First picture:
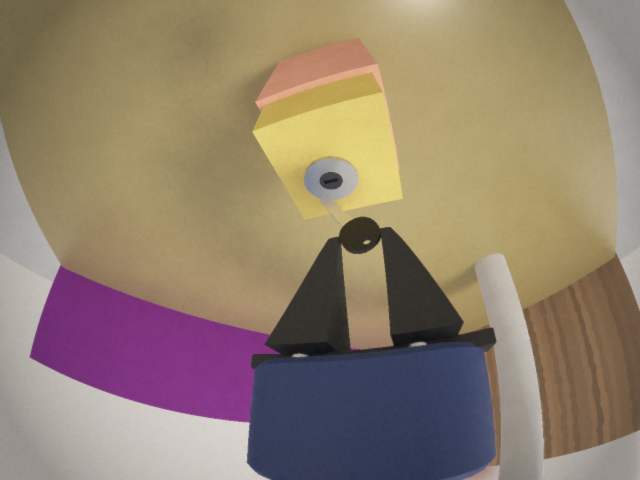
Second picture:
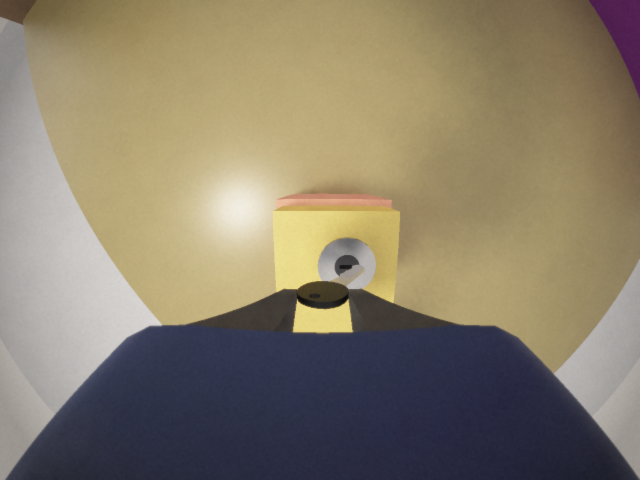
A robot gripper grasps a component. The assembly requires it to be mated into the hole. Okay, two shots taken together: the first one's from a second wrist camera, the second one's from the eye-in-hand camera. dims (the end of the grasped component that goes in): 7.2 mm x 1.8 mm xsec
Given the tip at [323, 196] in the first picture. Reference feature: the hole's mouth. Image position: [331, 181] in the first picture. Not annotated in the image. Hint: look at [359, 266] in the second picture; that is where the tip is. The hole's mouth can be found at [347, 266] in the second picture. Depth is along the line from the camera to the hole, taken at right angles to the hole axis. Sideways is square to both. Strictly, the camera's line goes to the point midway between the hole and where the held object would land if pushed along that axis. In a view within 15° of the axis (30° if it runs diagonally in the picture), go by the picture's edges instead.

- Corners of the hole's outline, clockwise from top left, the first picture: [323, 181], [337, 177], [338, 180], [325, 184]
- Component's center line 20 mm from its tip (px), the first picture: [341, 215]
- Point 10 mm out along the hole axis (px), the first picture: [331, 193]
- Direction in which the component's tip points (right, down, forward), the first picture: [-0.46, -0.61, 0.64]
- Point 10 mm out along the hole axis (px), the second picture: [348, 273]
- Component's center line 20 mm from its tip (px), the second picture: [341, 279]
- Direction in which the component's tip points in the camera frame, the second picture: [0.50, -0.21, 0.84]
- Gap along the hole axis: 8.2 mm
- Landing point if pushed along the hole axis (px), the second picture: [357, 261]
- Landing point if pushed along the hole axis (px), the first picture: [323, 186]
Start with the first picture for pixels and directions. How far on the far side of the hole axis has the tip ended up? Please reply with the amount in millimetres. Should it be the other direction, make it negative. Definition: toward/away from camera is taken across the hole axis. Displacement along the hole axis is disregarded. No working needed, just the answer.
4.3
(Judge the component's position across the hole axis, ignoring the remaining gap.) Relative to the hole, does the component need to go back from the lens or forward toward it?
Forward toward the lens, 4.3 mm.
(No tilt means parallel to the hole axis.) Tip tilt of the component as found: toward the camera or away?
As found, the tip is tilted 11° away from the camera.
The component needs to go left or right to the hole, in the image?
Right
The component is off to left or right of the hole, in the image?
Left
